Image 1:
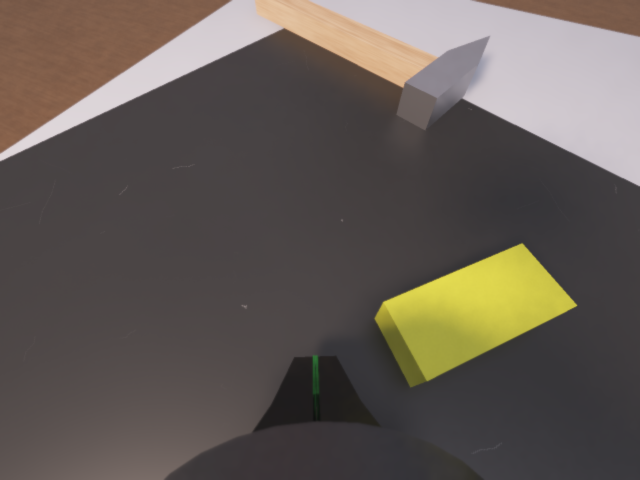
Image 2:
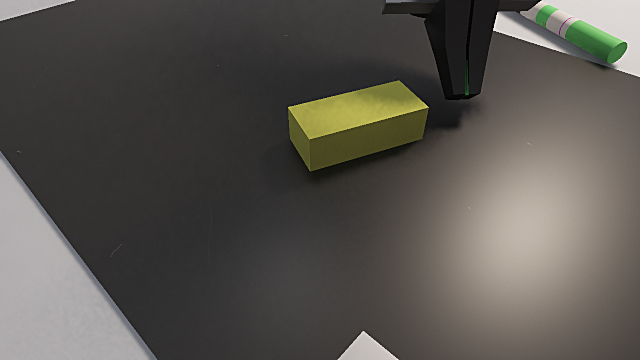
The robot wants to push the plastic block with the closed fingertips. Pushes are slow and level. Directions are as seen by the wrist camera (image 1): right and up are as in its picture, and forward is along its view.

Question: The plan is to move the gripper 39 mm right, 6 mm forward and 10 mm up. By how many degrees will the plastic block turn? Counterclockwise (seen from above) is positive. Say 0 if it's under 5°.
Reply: 0

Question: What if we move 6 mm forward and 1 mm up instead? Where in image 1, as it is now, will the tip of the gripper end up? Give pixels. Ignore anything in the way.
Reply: (315, 364)

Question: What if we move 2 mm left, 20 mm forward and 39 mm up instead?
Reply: (312, 266)
